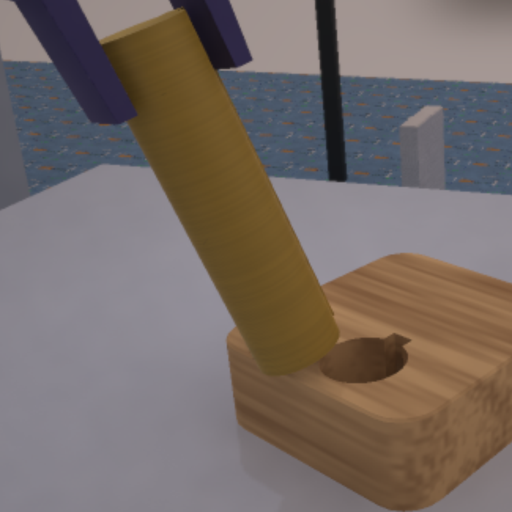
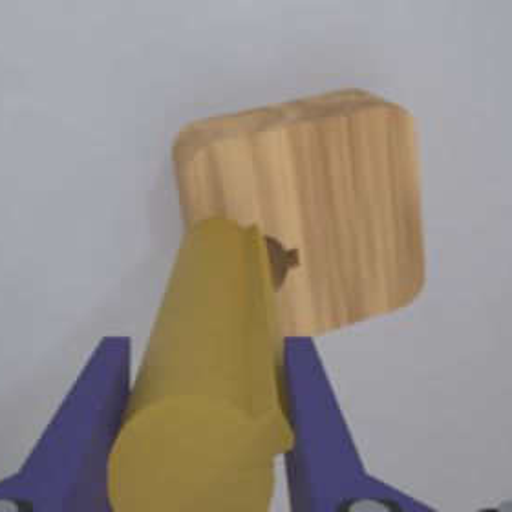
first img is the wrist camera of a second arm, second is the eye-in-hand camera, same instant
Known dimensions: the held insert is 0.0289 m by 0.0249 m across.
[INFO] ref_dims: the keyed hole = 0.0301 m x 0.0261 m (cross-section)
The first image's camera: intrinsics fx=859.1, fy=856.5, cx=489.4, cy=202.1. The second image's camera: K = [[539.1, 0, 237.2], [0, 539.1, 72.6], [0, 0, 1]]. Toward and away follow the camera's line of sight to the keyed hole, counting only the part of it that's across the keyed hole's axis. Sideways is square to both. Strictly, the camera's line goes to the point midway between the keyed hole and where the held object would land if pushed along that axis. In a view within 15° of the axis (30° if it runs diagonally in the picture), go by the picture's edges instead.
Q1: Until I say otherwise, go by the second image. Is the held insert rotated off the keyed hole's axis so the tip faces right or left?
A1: right

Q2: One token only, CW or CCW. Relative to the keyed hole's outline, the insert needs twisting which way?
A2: CW

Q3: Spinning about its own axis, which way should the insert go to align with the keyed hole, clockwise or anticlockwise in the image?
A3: It should go clockwise.

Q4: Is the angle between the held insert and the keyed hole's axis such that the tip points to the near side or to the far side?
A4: far side

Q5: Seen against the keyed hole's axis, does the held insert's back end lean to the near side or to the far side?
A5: near side

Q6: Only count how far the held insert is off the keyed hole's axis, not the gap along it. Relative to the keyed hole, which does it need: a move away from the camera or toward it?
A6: away

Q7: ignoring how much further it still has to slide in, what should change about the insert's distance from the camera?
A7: make it farther

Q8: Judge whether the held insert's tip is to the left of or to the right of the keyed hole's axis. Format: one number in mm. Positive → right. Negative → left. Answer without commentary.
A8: -9

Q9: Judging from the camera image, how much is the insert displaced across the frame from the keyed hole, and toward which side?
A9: 9 mm toward the left
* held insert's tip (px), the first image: (299, 348)
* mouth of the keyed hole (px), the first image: (363, 359)
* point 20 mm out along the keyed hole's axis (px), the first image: (359, 298)
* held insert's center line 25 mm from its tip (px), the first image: (263, 276)
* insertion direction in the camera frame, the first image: [0.01, 0.94, 0.35]
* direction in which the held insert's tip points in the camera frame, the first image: [0.32, 0.87, 0.38]
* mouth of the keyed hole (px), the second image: (253, 269)
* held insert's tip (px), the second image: (216, 253)
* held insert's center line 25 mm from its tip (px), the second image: (213, 283)
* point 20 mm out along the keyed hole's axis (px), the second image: (272, 302)
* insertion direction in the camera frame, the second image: [-0.27, -0.17, 0.95]
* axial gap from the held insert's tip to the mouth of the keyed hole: 5 mm
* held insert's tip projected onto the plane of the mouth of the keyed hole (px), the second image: (213, 246)
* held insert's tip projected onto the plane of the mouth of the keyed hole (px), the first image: (301, 363)
